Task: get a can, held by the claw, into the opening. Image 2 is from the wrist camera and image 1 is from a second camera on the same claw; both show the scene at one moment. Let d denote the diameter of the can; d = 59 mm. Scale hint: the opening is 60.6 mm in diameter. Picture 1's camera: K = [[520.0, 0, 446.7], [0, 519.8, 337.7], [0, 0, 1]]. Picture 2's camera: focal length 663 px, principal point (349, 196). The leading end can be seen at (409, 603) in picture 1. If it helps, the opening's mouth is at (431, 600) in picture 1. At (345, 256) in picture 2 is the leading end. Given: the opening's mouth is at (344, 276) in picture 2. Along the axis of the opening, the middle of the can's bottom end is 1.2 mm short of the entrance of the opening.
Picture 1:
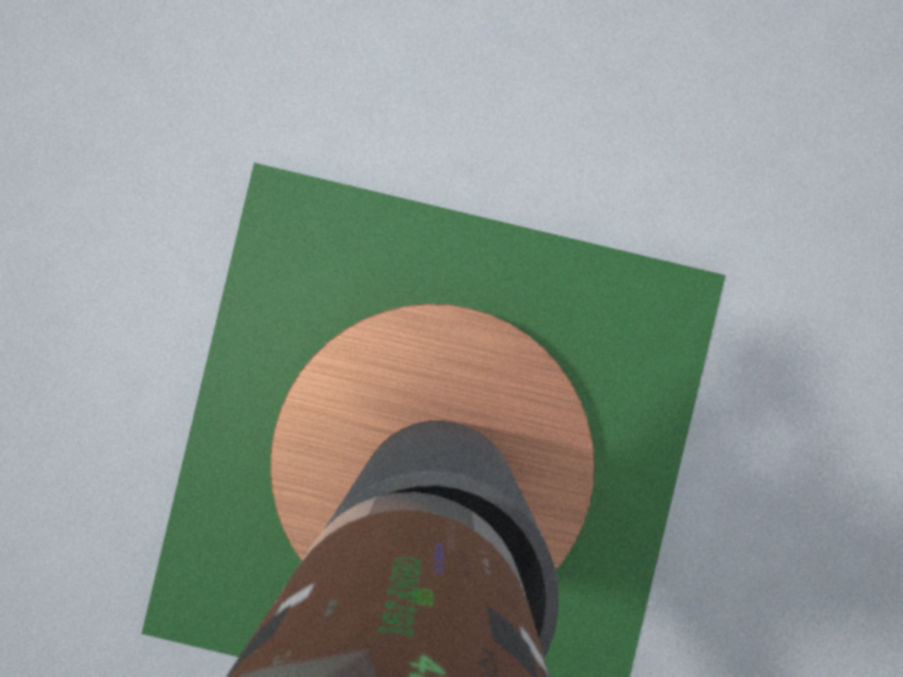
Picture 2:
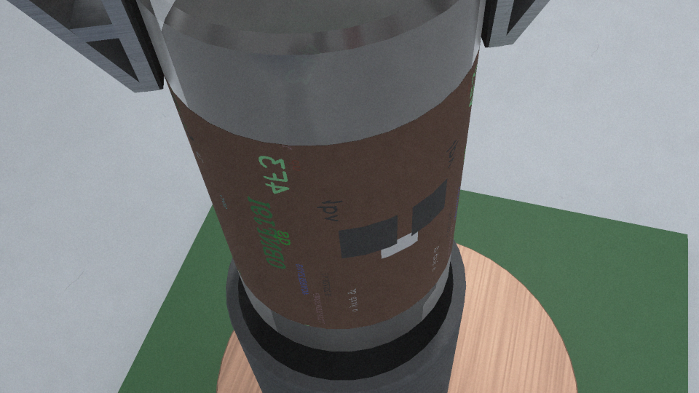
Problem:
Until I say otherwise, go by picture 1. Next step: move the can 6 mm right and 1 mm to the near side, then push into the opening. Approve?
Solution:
Yes. It's already straight, so go ahead.
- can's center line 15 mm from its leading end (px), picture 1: (404, 636)
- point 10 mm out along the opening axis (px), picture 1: (429, 621)
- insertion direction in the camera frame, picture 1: [0.00, 0.00, 1.00]
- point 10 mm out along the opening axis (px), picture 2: (342, 258)
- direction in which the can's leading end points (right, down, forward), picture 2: [0.05, 0.59, 0.81]
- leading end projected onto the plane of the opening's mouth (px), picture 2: (345, 259)
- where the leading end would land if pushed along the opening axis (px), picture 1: (409, 600)
